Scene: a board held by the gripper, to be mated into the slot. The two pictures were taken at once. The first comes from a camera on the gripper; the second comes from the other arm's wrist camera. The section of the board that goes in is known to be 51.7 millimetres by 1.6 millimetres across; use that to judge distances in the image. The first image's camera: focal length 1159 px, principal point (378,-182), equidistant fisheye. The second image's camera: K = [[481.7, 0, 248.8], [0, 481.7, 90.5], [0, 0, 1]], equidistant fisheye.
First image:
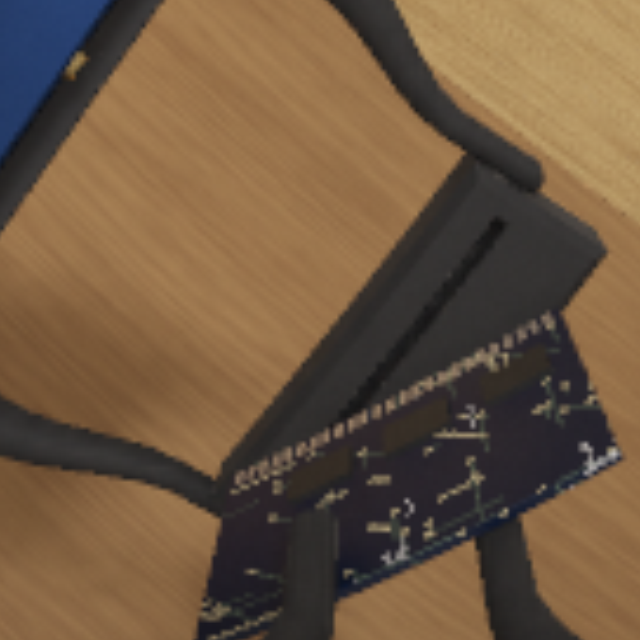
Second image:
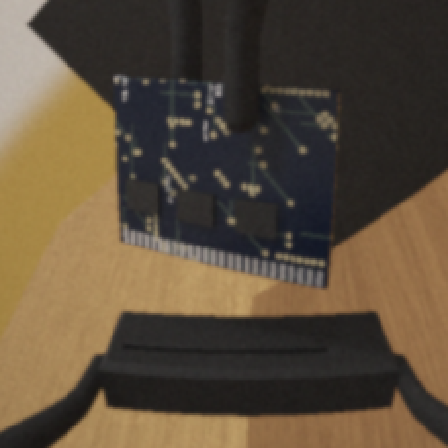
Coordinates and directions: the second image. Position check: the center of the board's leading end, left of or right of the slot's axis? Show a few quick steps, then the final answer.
Leading end at (214,264), slot at (225,350)
Gap along the axis ≈ 27.5 mm
Pushed straight in, it lands at (218,356)
Its miss has a component of 7.3 px left
Scale that way ≈ 4.0 px/mm
Offset = 7.3 / 4.0 = 1.8 mm
So: left

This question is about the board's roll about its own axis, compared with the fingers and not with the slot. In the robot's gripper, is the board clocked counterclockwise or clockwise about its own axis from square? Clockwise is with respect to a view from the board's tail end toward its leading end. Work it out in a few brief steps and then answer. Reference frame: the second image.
Across its leading end, its midline runs from (124,241) to (324,287)
Square in the fingers, that would run from (160,228) to (292,312)
So it's rolled about 28° counterclockwise
So: counterclockwise

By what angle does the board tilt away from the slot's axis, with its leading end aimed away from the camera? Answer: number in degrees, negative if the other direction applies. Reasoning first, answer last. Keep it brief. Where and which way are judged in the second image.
Leading end at (214,264)
30 mm back along its center line: (214,133)
If it were straight, that would be at (211,135)
The difference has a component of 2.2 px away from the camera
At about 1.23 px/mm, that's 2.2 / 1.23 = 1.8 mm
Its tail end leans asin(1.8 / 30) = 3° that way, so its leading end points towards the camera
So: -3

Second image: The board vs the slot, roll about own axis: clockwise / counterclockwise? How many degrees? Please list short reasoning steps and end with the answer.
Across its leading end, its midline runs from (124,241) to (324,287)
Matched to the slot, that would run from (105,258) to (327,265)
So it's rolled about 24° clockwise
So: 24° clockwise

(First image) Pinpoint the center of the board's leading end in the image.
(394,401)

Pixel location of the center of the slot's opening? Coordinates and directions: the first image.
(403,348)

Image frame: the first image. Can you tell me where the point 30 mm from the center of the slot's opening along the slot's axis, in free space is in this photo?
(401,426)

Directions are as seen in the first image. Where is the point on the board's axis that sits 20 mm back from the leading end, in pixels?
(397,473)

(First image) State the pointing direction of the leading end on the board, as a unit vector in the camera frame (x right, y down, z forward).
[-0.01, 0.03, 1.00]

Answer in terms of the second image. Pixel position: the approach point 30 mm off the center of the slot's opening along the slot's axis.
(222,250)

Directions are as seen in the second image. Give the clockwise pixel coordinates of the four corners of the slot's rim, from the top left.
(125,343), (327,346), (328,351), (124,347)

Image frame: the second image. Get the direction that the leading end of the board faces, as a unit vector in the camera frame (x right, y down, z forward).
[-0.02, 0.99, 0.10]

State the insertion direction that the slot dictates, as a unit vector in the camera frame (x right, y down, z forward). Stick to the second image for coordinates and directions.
[0.00, 0.99, 0.16]

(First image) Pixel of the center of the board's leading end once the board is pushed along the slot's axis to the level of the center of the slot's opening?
(396,332)

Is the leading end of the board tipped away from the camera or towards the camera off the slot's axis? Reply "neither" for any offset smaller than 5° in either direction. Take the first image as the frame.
neither

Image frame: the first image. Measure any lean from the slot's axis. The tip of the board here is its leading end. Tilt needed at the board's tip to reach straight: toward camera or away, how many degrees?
Away, 3°
